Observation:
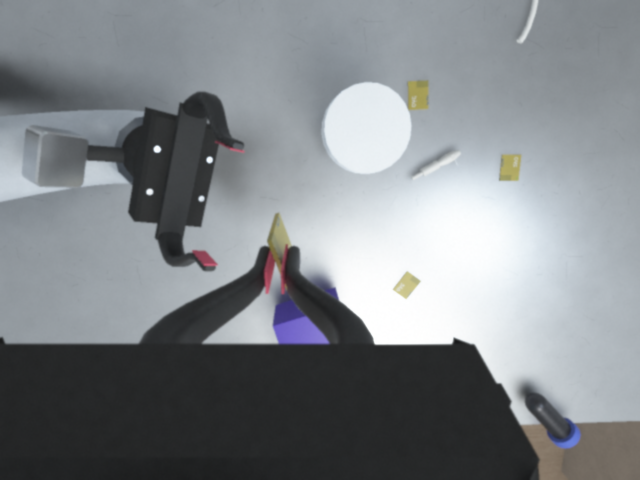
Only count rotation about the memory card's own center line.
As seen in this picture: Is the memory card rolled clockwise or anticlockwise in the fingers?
anticlockwise

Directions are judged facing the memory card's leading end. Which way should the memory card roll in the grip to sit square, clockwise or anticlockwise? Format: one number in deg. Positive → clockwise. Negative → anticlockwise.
-17

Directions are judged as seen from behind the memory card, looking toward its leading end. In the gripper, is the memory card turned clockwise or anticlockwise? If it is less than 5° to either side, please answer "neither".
anticlockwise

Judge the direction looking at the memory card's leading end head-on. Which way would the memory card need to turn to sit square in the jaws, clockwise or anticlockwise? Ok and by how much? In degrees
anticlockwise, 17°
